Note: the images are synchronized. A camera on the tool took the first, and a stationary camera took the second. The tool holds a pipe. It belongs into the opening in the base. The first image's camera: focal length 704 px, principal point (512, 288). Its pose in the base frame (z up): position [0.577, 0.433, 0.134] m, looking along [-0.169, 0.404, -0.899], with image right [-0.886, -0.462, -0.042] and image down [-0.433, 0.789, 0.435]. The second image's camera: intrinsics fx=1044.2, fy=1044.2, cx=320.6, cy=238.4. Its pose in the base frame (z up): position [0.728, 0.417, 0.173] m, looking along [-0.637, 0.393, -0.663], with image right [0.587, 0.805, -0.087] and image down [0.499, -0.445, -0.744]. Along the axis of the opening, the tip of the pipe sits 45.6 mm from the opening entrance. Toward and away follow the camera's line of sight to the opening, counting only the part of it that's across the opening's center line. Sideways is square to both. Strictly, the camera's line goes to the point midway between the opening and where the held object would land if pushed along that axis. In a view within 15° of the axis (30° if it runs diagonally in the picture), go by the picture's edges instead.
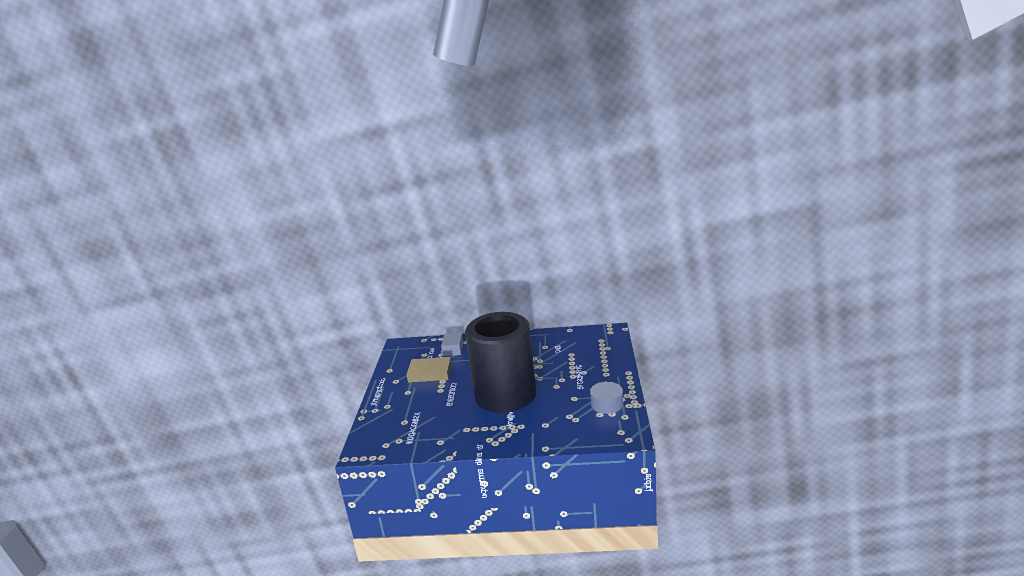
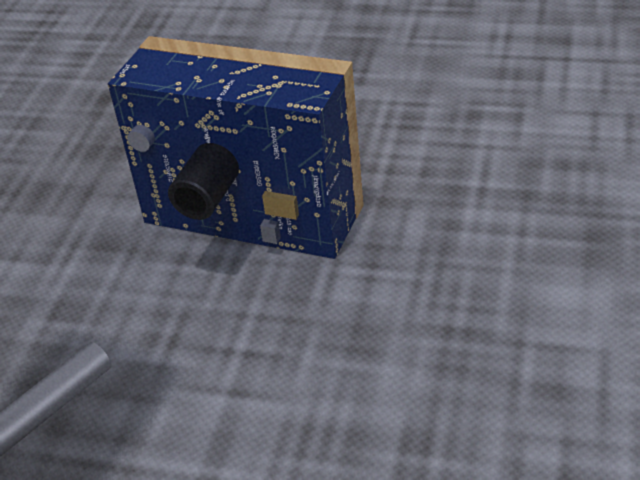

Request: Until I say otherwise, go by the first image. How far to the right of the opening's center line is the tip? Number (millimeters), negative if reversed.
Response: -1.5
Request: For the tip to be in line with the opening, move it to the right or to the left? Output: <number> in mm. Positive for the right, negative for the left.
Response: 1.5
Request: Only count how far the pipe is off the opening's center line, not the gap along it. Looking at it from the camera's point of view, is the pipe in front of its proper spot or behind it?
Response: behind
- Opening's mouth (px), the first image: (497, 325)
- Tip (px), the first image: (453, 59)
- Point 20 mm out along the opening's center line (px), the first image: (483, 220)
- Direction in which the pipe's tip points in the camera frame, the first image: [-0.25, 0.87, 0.44]
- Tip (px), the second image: (100, 355)
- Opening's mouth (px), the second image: (189, 201)
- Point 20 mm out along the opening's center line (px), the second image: (149, 259)
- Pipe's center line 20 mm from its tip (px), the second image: (19, 419)
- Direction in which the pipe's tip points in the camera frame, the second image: [0.65, -0.54, 0.53]
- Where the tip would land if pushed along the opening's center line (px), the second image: (198, 211)
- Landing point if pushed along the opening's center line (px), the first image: (488, 319)
